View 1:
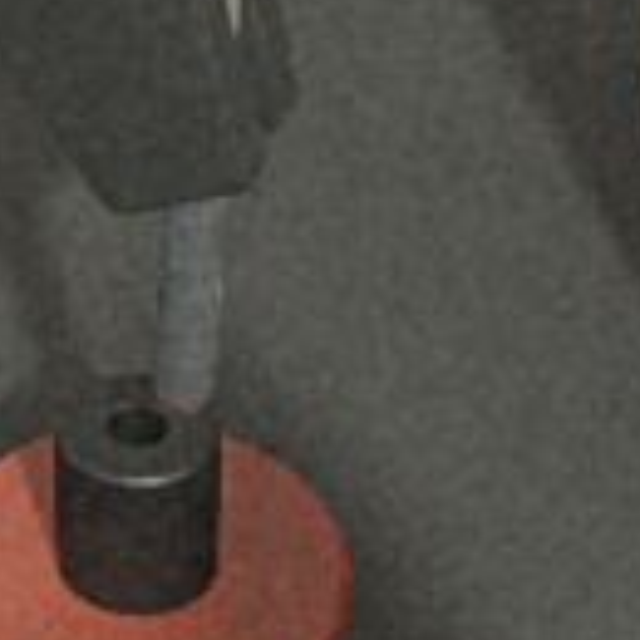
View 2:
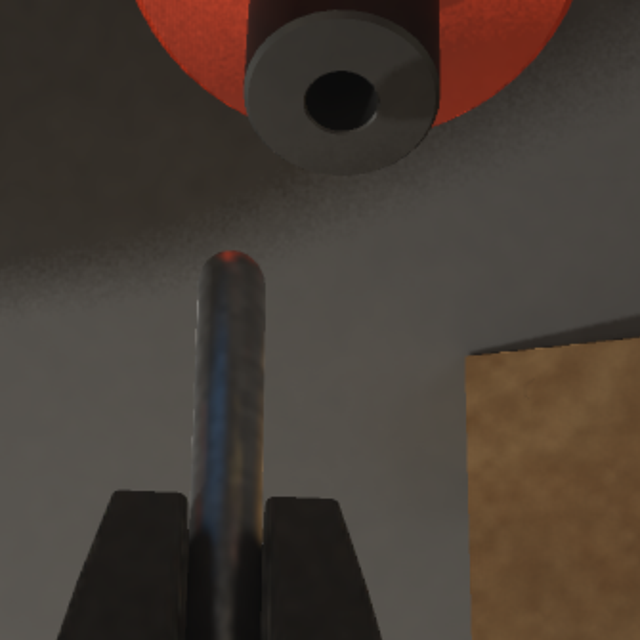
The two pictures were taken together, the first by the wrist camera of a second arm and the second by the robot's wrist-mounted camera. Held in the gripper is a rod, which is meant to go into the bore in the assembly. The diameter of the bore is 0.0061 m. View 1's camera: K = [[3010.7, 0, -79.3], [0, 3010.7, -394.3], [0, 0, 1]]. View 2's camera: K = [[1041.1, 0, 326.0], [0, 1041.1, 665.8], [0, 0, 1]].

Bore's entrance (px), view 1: (137, 424)
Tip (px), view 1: (181, 404)
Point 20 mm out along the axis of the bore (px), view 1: (137, 258)
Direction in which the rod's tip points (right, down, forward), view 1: [-0.02, 0.92, 0.40]
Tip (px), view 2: (232, 258)
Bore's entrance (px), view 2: (341, 103)
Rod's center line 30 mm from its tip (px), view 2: (224, 584)
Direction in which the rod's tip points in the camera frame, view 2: [0.00, -0.96, 0.28]
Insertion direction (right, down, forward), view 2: [0.02, -0.95, 0.32]
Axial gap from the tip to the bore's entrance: 10.9 mm
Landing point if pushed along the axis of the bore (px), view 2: (238, 158)
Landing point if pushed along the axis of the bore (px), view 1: (181, 495)
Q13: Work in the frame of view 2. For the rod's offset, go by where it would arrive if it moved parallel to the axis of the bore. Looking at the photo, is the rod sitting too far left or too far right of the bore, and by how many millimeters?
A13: Too far left, 8.7 mm
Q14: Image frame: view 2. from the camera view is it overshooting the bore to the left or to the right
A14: to the left
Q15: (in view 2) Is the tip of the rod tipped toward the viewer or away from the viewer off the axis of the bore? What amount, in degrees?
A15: Toward, 2 degrees
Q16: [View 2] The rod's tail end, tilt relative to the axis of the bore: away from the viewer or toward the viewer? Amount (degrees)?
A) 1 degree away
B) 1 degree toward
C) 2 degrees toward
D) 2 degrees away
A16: D
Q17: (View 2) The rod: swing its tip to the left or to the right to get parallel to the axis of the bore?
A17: Right
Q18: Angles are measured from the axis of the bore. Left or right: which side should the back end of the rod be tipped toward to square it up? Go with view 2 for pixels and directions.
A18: Left
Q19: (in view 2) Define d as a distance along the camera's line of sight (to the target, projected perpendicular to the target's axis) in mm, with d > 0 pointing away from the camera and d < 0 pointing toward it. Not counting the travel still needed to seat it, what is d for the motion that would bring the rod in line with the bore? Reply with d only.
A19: -6.7
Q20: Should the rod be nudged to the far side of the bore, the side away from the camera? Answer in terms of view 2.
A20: No
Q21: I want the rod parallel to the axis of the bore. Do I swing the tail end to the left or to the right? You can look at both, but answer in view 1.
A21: Left
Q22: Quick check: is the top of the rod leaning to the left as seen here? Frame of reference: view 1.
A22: No.
